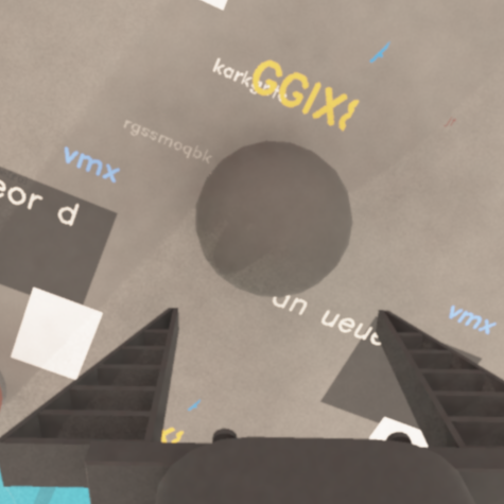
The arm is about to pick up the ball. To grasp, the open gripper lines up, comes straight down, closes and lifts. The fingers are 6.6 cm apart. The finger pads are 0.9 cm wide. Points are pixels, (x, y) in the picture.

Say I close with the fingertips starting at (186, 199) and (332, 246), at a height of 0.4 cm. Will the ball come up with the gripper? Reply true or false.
true
